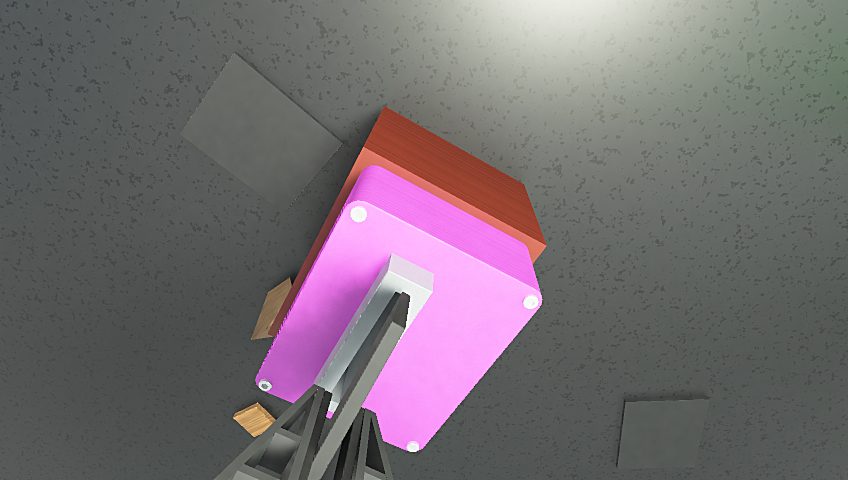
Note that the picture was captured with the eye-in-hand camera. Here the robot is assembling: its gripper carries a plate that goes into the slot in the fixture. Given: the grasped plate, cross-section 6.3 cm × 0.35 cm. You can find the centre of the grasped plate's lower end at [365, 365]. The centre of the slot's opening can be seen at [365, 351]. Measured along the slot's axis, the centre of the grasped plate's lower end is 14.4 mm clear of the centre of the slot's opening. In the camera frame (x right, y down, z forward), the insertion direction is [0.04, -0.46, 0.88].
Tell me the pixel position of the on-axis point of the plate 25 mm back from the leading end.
[357, 384]
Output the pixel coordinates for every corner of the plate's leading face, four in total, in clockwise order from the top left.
[402, 291], [410, 295], [328, 441], [320, 436]
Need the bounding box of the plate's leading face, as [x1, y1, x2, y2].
[320, 291, 410, 441]
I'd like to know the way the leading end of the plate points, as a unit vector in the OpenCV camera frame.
[-0.01, 0.02, 1.00]
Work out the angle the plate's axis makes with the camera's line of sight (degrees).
15
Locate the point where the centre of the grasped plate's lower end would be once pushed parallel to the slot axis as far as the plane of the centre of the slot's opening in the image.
[370, 341]
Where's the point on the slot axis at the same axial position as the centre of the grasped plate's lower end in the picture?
[359, 376]
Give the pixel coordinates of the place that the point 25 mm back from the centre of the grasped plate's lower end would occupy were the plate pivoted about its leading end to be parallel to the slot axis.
[354, 417]
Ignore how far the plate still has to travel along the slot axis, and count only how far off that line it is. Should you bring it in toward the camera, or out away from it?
Out away from it
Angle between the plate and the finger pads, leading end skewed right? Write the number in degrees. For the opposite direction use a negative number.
8
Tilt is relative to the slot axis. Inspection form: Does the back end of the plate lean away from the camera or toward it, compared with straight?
The back end leans 29° toward the camera.
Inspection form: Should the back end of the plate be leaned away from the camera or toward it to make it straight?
The back end should be leaned 29° away from the camera.
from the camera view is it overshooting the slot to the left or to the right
to the right
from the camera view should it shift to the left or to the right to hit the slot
to the left
